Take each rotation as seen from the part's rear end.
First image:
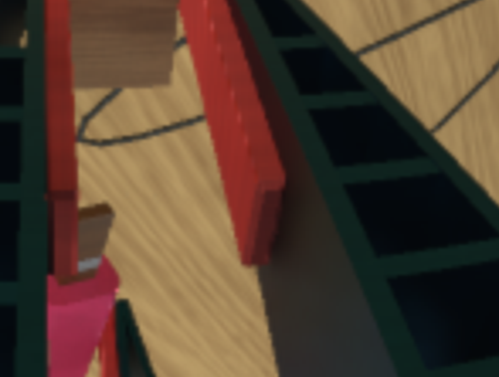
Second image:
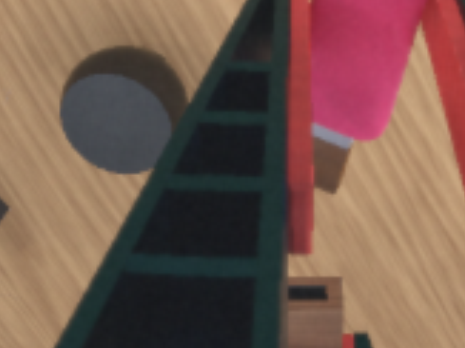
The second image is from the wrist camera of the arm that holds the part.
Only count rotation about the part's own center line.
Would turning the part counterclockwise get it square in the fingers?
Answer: yes
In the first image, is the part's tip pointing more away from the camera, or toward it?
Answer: toward
